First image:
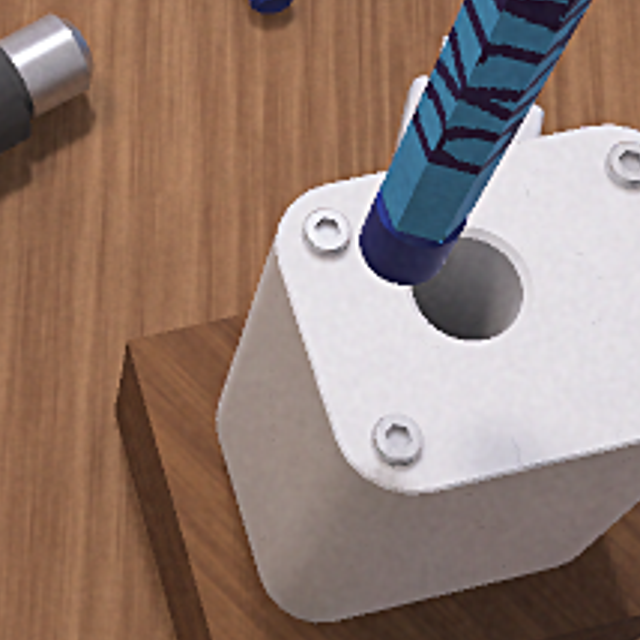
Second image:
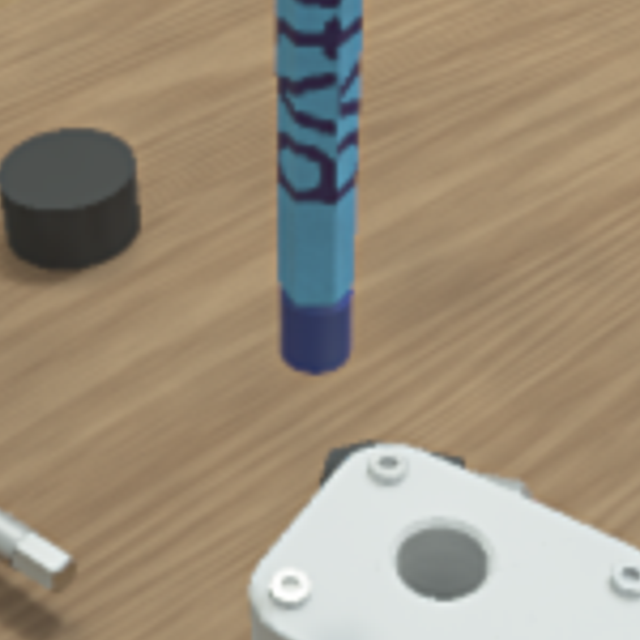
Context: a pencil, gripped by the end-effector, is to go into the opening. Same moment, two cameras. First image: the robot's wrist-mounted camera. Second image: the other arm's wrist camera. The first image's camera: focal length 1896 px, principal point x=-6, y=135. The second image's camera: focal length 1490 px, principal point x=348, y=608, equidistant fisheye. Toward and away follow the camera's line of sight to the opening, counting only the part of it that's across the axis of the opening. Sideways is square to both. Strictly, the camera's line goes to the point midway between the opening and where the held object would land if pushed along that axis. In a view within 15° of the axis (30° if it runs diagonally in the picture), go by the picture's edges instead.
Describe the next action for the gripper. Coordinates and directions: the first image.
Shift the pencil 7.0 mm right and 14.0 mm farther from the camera. Then slide it straight in.
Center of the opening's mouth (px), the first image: x=469, y=285
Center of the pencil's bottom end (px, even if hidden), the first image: x=400, y=249
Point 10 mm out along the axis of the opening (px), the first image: x=492, y=246
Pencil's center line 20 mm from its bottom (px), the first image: x=452, y=147
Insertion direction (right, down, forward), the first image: [0.00, 0.44, 0.90]
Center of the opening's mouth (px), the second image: x=442, y=558
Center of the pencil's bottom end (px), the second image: x=315, y=356
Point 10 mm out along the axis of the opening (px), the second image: x=448, y=502
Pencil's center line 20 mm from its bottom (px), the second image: x=316, y=205
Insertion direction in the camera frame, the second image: [-0.02, 0.60, 0.80]
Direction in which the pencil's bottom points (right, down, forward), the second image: [-0.02, 0.60, 0.80]
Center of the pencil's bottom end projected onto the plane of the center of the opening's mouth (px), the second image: x=313, y=534
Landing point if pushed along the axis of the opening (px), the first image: x=344, y=362
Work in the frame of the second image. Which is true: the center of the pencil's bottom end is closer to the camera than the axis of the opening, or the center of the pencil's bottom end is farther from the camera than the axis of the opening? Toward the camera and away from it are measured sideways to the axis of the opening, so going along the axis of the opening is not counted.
Farther
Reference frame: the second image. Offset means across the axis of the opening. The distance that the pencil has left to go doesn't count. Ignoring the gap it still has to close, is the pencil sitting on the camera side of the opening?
No
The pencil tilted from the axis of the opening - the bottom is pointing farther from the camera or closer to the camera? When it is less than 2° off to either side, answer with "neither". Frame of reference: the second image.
neither
